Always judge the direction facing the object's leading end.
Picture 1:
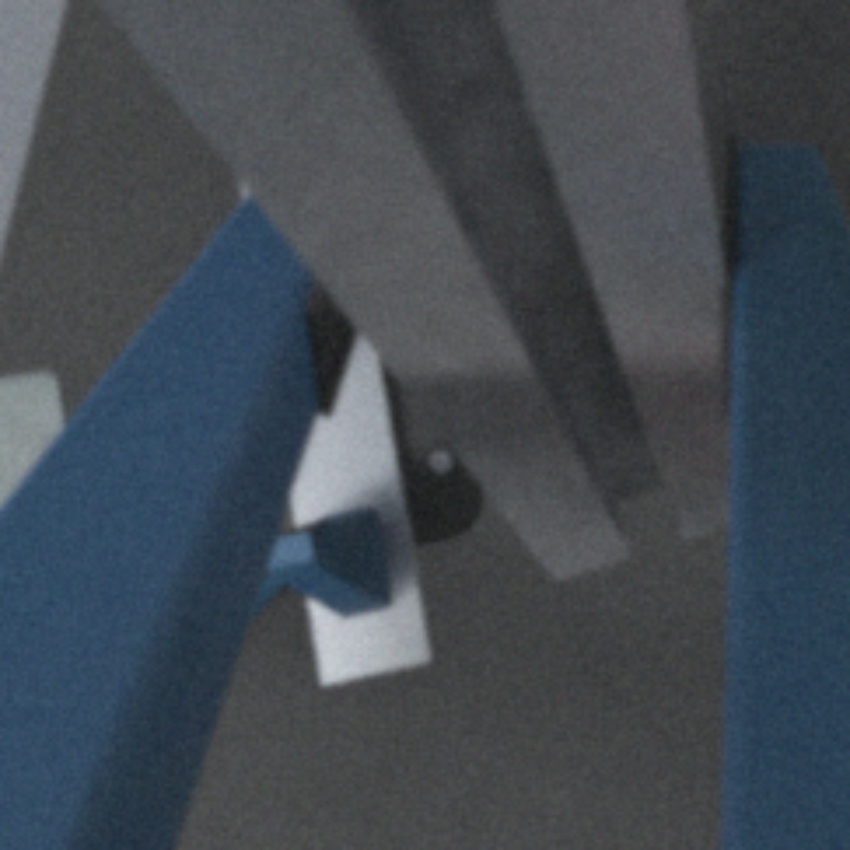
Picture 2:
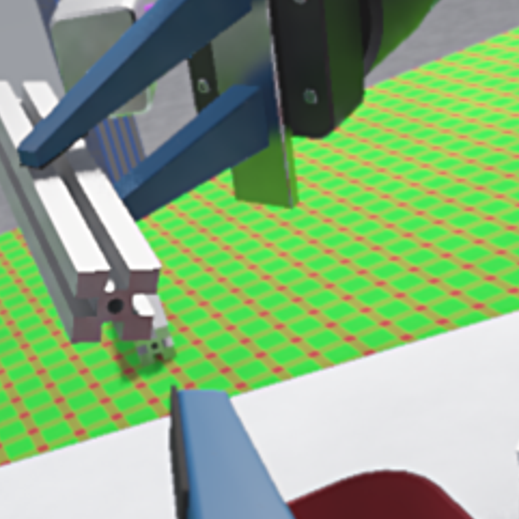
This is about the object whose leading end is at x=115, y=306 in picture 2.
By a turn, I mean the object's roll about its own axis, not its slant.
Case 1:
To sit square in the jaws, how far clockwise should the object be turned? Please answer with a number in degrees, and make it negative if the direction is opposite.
-17
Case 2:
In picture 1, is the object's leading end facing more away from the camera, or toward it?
away
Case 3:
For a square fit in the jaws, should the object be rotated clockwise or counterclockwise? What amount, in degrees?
counterclockwise, 17 deg
